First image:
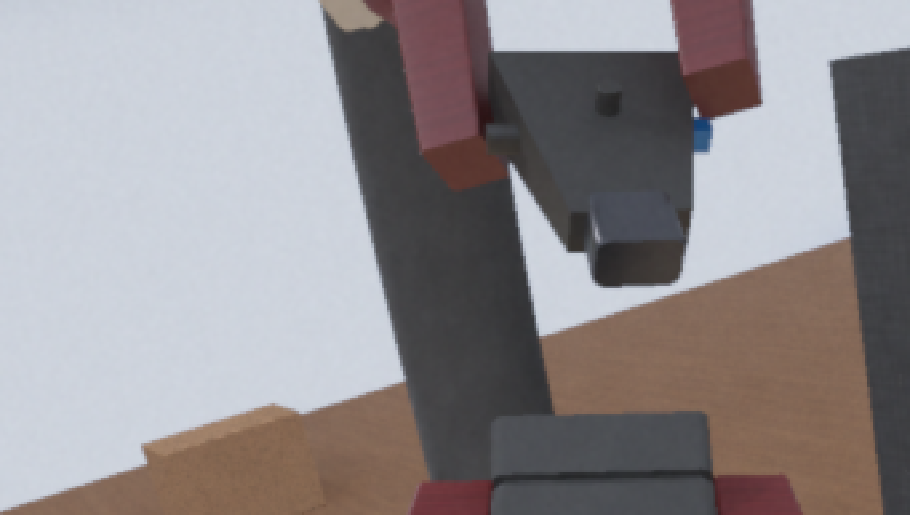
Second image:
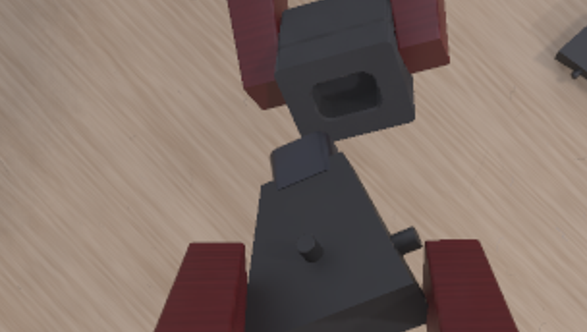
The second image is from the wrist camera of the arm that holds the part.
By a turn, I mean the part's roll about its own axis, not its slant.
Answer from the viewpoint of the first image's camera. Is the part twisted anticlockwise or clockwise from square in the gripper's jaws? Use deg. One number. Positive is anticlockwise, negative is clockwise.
-23
